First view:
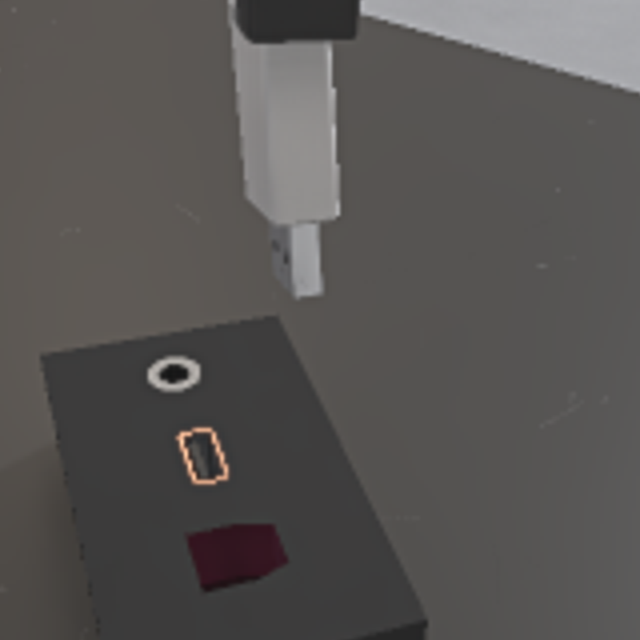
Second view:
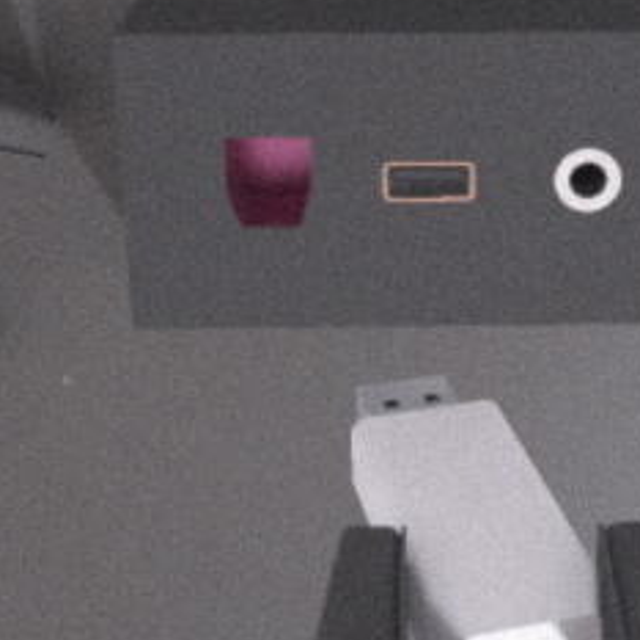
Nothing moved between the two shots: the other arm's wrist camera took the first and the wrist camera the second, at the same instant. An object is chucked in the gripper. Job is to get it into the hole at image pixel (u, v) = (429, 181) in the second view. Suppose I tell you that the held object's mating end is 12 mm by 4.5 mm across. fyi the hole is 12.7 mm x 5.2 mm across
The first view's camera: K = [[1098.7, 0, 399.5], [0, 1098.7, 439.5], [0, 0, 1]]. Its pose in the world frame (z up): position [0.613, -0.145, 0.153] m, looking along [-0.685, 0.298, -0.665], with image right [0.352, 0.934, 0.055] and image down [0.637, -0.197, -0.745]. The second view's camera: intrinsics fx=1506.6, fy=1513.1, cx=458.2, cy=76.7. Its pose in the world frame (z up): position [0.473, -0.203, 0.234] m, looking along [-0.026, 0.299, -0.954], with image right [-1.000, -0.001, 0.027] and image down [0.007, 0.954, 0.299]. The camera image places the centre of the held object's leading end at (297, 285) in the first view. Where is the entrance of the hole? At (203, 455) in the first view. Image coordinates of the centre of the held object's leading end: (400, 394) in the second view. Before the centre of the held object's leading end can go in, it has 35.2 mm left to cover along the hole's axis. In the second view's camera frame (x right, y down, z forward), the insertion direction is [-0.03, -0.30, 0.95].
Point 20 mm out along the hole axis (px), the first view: (195, 365)
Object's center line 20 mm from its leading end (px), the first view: (288, 155)
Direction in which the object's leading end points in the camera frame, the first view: [0.03, 0.89, 0.46]
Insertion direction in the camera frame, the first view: [-0.05, 0.75, 0.66]
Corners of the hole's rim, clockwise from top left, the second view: (386, 165), (471, 164), (471, 197), (386, 198)
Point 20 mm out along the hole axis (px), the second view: (430, 234)
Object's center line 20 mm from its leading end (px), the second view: (442, 477)
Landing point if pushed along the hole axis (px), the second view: (403, 280)
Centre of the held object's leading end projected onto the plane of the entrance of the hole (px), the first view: (298, 452)

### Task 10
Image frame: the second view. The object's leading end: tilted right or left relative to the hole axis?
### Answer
Left

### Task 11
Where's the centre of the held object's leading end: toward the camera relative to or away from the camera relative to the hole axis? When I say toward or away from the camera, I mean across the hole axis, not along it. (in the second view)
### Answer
Away

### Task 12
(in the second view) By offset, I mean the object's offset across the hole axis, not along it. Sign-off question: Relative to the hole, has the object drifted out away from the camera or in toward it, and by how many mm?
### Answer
Out away from the camera, 16.1 mm

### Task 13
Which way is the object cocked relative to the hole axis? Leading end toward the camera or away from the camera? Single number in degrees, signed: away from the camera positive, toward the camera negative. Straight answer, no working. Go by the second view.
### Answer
-1

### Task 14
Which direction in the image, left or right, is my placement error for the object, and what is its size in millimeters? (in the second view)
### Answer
Left, 3.9 mm

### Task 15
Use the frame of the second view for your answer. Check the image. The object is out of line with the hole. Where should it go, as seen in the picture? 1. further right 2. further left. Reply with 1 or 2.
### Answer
1

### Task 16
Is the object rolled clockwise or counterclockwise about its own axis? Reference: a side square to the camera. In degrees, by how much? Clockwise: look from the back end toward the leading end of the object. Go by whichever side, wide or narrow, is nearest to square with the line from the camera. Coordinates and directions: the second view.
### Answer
Clockwise, 23 degrees
